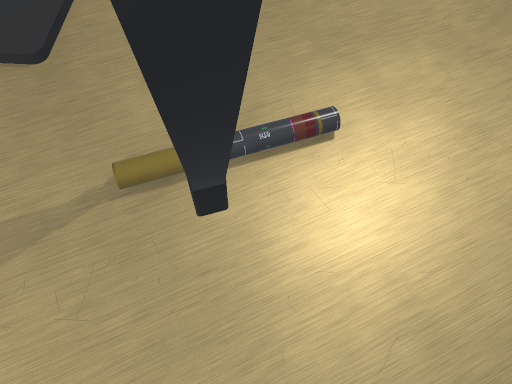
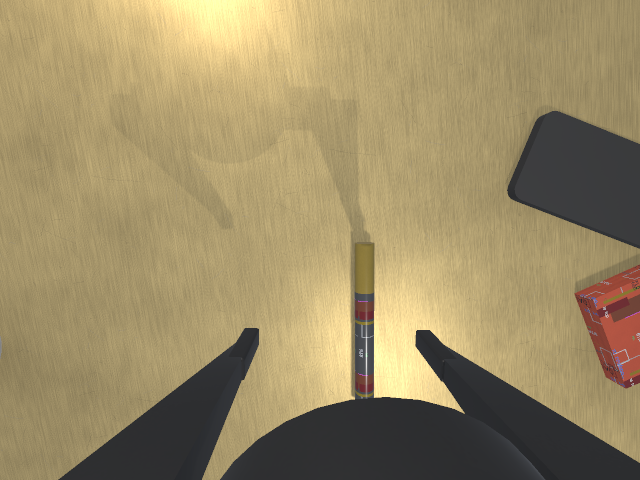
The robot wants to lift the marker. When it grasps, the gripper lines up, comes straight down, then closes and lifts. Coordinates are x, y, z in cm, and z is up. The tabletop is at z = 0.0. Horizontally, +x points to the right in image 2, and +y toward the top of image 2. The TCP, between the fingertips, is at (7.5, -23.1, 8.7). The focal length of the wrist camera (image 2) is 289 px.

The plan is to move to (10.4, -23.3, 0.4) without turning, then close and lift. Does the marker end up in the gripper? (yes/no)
yes

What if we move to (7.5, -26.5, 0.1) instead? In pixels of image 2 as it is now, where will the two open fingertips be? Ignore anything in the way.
(279, 330) and (379, 331)

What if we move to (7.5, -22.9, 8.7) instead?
(259, 333) and (415, 334)

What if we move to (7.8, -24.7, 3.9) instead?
(276, 329) and (395, 330)

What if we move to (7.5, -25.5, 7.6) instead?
(263, 367) and (407, 368)

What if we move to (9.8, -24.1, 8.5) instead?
(302, 350) and (454, 352)

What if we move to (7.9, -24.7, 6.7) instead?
(272, 345) and (409, 347)

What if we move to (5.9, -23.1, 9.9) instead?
(223, 346) and (392, 348)
